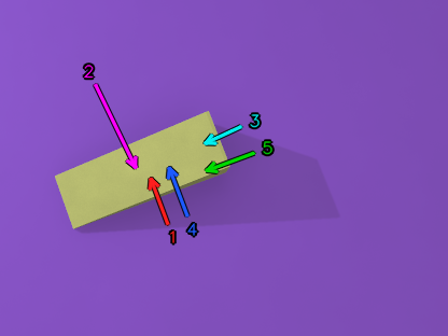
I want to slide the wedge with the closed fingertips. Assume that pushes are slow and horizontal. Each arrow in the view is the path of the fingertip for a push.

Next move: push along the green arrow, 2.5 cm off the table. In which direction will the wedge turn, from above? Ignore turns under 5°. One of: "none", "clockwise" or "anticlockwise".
clockwise

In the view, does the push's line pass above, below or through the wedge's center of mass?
Below it

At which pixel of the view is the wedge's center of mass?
(161, 164)

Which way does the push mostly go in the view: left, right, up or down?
left

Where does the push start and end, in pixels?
From (253, 153) to (207, 170)
